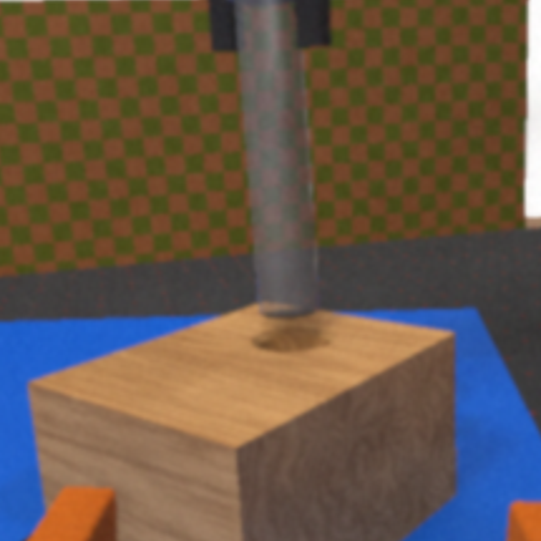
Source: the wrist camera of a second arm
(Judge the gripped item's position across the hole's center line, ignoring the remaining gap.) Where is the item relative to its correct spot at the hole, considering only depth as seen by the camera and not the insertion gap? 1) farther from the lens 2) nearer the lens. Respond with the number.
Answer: 1

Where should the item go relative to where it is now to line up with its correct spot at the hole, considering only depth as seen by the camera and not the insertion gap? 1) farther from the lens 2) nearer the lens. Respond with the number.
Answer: 2

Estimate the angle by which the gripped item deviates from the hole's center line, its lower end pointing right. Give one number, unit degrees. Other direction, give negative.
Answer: 1

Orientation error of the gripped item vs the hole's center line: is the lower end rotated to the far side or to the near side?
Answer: near side

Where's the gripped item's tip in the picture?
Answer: [289, 313]

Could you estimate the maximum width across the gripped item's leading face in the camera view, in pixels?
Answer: 54 px

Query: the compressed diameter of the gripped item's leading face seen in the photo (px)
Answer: 9 px

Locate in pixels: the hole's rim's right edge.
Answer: [329, 336]

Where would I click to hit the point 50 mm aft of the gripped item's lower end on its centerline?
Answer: [277, 146]

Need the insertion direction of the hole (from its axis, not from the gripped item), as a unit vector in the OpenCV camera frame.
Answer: [0.04, 0.97, 0.25]

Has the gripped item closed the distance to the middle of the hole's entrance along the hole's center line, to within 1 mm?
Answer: no

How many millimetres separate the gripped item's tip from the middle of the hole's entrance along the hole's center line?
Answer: 5.4 mm

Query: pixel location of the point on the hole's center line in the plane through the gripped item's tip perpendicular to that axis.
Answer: [292, 321]

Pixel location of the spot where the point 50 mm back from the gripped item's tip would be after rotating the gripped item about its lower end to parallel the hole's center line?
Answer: [280, 146]

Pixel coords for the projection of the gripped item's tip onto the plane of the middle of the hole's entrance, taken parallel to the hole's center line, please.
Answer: [290, 330]
